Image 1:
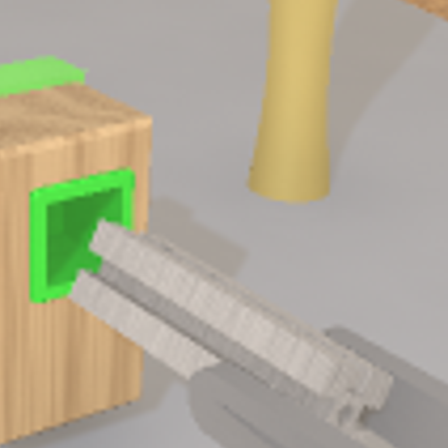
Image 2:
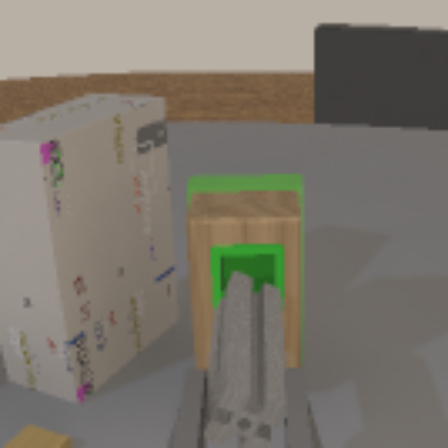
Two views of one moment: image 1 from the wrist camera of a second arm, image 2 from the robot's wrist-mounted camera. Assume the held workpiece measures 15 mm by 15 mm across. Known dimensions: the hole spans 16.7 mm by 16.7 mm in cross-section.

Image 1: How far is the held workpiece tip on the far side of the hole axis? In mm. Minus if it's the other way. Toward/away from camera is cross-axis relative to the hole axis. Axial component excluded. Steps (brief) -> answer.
Image 1: tip at (115, 267), hole at (84, 237)
Image 2: tip at (247, 300), hole at (248, 279)
Let g be the gap along the axis, d the offset away from image 1's camera, and s the offset downward in image 1
s ≈ 1.6 mm
In image 1 it looks 7.5 mm out along the axis: 0.65 g + 0.76 d = 7.5
In image 2 it looks 0.0 mm across the axis (right is positive): 0.82 d - 0.58 s = 0.0
Solving: g = 10.2 mm, d = 1.1 mm
Answer: 1.1
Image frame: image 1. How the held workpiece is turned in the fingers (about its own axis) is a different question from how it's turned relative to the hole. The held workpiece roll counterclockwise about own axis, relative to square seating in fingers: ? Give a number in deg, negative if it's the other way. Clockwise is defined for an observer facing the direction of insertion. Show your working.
Across its tip, its midline runs from (99, 305) to (131, 228)
Square in the fingers, that would run from (114, 304) to (116, 228)
So it's rolled about 26° clockwise
Answer: -26
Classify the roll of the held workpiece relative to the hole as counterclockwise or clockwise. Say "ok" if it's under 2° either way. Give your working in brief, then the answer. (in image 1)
Across its tip, its midline runs from (99, 305) to (131, 228)
Matched to the hole, that would run from (114, 304) to (116, 228)
So it's rolled about 26° clockwise
Answer: Clockwise
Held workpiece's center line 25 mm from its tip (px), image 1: (200, 320)
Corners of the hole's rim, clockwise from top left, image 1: (46, 204), (122, 185), (120, 268), (45, 288)
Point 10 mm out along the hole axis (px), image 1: (115, 256)
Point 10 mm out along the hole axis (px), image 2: (247, 294)
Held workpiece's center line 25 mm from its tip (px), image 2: (246, 343)
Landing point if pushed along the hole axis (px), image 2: (247, 285)
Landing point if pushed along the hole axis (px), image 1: (83, 247)
